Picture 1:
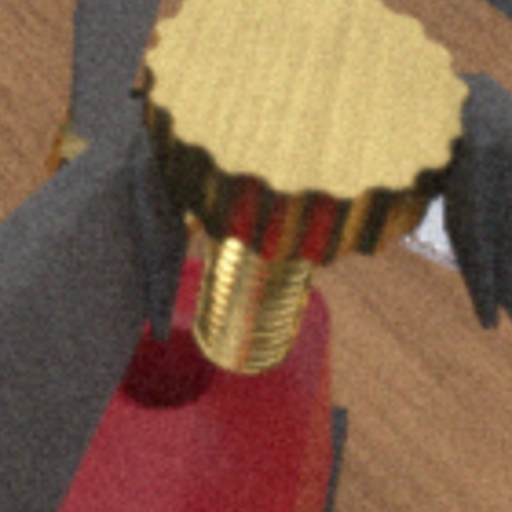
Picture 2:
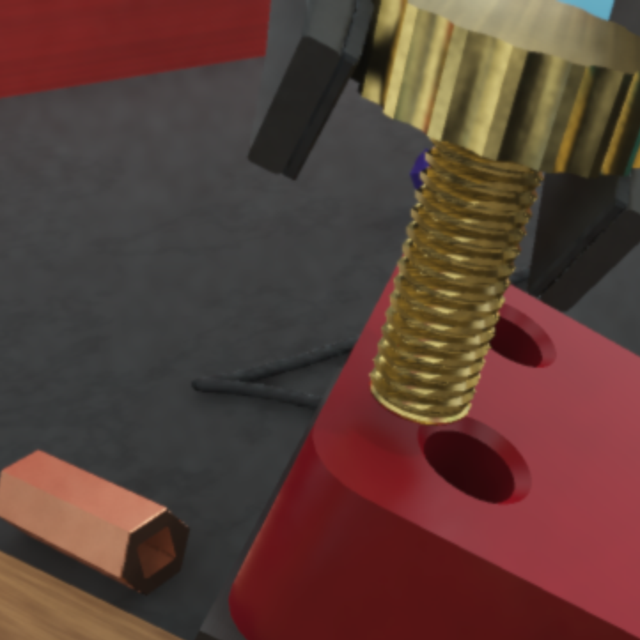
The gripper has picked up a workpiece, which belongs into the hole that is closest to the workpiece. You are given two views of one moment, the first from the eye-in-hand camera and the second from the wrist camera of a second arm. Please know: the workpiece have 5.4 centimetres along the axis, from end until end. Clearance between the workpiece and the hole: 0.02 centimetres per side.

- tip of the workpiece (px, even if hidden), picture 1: x=243, y=332
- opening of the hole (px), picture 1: x=165, y=358
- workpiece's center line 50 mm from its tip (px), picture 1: x=300, y=101
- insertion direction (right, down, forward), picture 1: [0.12, 0.80, 0.59]
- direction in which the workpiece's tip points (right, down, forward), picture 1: [-0.07, 0.73, 0.68]
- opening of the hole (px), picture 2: x=475, y=457
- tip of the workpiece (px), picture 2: x=418, y=398
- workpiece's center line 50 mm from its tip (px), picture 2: x=516, y=54
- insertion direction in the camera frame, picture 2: [-0.45, 0.66, 0.60]
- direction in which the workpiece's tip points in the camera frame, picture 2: [-0.26, 0.77, 0.58]
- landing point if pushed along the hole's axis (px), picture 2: x=401, y=428
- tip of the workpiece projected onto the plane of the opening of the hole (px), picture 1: x=245, y=358

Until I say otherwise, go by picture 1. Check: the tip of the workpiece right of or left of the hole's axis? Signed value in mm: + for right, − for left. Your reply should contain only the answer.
+12.8

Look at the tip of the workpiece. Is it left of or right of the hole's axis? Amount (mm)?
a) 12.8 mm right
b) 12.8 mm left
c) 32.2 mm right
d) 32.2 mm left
a

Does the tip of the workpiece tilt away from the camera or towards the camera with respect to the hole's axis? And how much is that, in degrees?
away, 7 degrees

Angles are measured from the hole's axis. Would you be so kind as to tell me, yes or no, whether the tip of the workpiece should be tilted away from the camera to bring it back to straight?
No

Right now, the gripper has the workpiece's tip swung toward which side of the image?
Left

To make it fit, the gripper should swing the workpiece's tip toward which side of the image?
Right

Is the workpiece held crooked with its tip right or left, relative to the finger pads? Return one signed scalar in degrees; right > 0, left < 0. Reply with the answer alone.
-13
